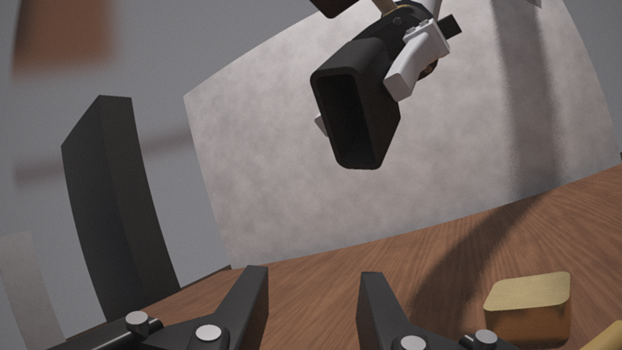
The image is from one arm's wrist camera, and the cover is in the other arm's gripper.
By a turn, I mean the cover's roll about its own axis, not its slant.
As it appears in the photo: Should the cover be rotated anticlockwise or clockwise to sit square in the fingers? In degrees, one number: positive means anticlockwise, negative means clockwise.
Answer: 22.2

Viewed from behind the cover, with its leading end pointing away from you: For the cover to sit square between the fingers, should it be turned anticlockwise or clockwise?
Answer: Clockwise
